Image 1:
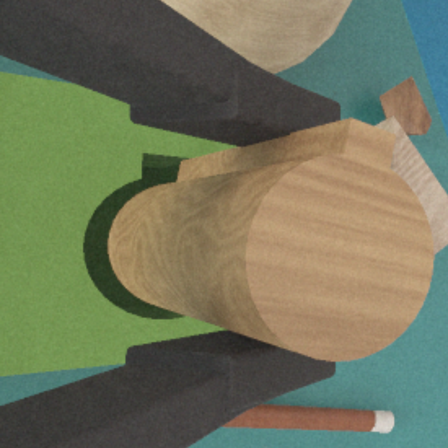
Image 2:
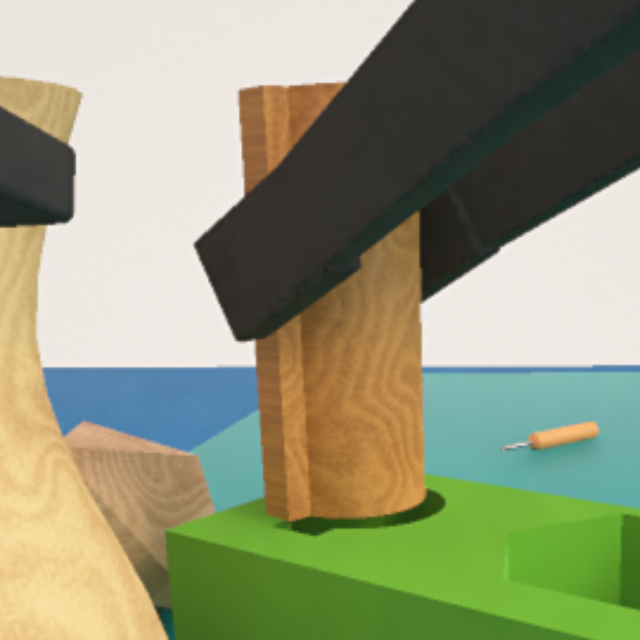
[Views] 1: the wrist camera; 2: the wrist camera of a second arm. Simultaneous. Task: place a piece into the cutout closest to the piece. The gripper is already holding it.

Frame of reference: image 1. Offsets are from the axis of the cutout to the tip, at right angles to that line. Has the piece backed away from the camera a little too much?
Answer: Yes
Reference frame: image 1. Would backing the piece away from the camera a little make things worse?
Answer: Yes
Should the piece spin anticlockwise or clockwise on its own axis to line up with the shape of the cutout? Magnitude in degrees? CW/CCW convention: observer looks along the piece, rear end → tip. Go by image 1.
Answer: anticlockwise, 10°
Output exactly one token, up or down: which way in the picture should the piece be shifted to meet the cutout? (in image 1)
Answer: down
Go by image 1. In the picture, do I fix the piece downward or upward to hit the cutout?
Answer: Fix it downward in the picture.
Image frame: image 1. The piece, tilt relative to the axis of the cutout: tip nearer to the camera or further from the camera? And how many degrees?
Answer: 0°
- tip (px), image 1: [181, 245]
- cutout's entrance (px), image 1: [169, 248]
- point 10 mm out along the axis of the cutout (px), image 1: [179, 248]
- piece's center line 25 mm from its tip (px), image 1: [209, 247]
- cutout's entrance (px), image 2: [364, 503]
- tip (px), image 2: [353, 497]
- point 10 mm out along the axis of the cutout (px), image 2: [362, 467]
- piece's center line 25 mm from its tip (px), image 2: [349, 405]
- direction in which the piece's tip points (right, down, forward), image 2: [0.04, 0.96, 0.27]
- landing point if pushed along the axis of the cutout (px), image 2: [353, 502]
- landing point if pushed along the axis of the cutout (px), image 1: [180, 245]
